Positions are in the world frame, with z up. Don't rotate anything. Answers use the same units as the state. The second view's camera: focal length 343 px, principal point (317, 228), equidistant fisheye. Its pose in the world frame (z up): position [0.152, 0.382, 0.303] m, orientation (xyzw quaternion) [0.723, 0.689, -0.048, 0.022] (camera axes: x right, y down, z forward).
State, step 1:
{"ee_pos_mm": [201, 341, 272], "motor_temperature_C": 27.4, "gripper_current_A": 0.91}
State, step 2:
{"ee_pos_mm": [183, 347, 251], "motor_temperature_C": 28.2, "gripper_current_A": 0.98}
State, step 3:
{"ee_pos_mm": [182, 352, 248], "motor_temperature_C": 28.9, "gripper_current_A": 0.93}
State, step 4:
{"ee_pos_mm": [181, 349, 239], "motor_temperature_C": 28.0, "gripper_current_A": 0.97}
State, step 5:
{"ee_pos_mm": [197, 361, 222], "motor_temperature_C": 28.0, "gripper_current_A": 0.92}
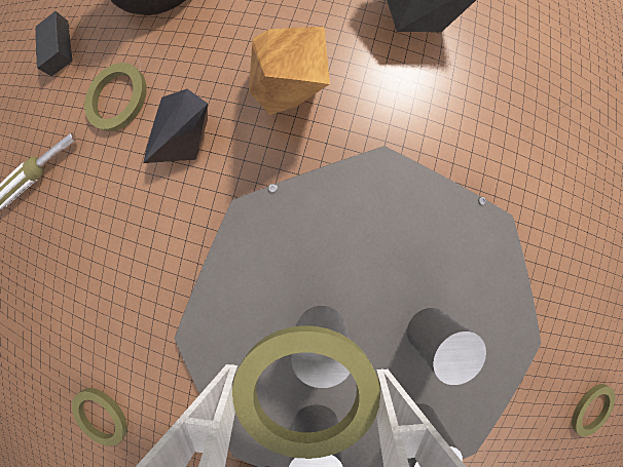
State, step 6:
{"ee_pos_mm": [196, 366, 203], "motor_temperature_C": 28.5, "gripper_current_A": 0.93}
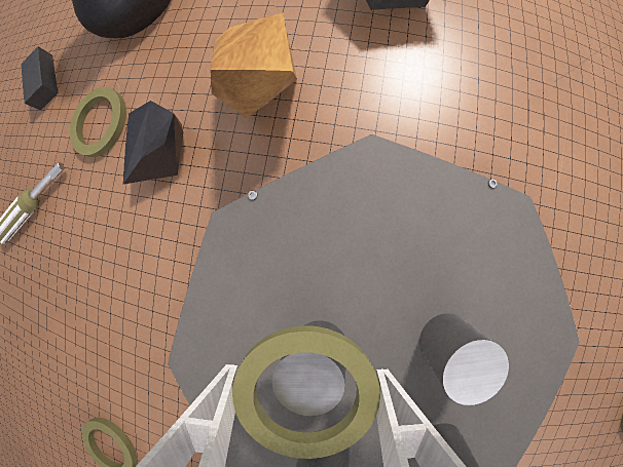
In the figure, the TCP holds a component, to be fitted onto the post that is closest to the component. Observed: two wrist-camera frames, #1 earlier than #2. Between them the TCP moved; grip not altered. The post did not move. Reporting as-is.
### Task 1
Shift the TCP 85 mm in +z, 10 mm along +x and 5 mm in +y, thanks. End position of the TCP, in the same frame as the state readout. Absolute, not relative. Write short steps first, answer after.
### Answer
Now at [196, 366, 203]
Move by [10, 5, 85]
x: 196 + 10 = 206
y: 366 + 5 = 371
z: 203 + 85 = 288
Answer: [206, 371, 288]
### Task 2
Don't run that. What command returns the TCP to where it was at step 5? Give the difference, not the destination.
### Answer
[1, -5, 19]
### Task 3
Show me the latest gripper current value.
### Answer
0.93 A
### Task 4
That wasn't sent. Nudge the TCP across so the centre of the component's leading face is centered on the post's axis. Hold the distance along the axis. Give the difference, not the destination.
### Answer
[-1, 0, 0]
